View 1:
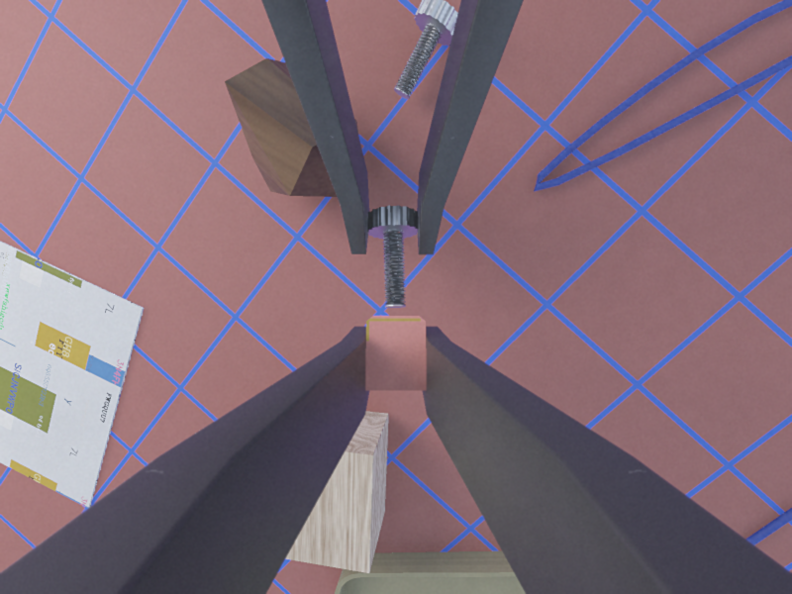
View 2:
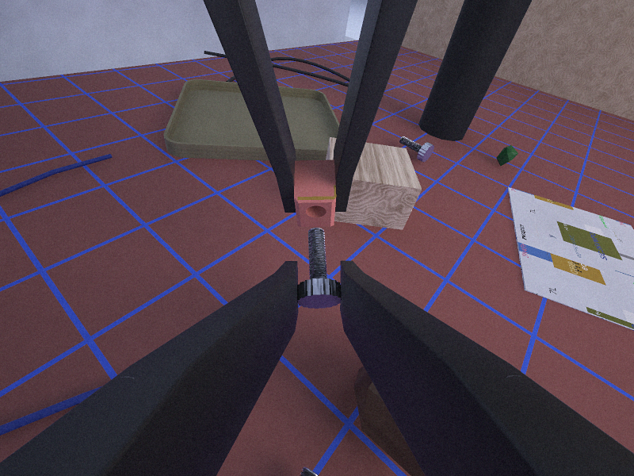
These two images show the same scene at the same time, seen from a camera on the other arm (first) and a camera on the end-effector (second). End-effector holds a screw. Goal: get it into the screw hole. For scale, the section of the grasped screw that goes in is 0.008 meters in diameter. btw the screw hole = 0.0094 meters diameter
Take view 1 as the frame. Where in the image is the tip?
(395, 307)
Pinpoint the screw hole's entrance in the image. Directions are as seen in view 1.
(395, 317)
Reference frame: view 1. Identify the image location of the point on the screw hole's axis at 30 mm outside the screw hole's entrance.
(395, 231)
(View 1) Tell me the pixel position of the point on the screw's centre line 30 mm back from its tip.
(393, 227)
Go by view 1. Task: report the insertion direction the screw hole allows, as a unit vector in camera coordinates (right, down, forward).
[0.00, 0.99, -0.14]
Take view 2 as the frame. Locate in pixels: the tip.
(316, 231)
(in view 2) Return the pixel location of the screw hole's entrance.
(315, 211)
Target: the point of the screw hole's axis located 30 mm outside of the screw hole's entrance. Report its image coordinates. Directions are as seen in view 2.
(316, 273)
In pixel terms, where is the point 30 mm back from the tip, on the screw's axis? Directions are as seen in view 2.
(319, 291)
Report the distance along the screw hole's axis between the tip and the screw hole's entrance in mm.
4.7 mm
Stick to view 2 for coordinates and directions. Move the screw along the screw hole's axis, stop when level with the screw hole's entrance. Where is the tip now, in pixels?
(316, 223)
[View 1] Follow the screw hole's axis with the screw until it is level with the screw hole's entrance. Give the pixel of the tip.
(395, 319)
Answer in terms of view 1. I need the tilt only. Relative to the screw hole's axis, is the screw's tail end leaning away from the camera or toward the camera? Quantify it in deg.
Toward, 1°
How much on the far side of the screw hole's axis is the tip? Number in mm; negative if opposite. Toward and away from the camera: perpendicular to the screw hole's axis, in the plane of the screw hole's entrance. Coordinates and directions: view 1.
+9.9
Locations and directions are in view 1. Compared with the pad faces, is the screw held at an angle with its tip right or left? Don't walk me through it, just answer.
Right
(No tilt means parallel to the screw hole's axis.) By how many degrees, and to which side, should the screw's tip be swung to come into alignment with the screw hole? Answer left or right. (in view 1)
2 degrees, left
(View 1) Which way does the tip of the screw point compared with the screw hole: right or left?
Right
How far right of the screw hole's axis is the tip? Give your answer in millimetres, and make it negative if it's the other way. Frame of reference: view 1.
+0.1
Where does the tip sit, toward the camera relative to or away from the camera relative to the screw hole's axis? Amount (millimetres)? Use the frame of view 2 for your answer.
Away, 9.9 mm
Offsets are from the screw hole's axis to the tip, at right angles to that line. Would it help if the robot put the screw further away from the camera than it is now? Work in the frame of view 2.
No
